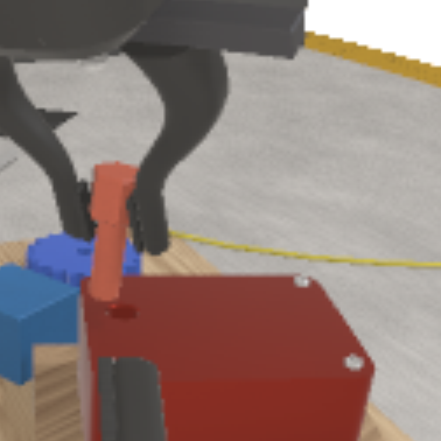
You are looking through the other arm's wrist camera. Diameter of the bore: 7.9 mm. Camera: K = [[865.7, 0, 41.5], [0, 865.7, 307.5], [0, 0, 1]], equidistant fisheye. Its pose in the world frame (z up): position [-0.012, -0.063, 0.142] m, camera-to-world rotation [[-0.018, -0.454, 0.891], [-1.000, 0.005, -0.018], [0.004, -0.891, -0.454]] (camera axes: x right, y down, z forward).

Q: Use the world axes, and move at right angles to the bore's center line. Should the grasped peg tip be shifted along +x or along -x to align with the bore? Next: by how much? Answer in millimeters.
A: 1.3 mm -x

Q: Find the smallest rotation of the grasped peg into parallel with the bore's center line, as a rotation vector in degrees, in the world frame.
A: [-5, 3, 0]

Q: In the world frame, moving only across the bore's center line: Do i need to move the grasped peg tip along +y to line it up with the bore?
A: no

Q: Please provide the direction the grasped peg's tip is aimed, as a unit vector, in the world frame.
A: [0.05, 0.08, -1.00]

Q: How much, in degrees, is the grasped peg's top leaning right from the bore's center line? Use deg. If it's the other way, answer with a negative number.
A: 5.0

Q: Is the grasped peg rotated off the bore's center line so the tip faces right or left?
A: left

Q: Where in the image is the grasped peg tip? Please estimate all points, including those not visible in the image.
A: [103, 294]

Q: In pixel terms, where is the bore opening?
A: [123, 311]

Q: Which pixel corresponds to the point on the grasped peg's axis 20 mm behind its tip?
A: [113, 222]

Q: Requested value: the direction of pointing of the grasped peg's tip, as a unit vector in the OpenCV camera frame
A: [-0.09, 0.86, 0.50]

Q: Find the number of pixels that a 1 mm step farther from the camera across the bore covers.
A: 1.8

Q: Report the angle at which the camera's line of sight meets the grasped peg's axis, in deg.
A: 61.5

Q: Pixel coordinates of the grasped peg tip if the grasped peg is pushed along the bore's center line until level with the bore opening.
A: [103, 309]

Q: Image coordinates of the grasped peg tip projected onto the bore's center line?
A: [124, 296]
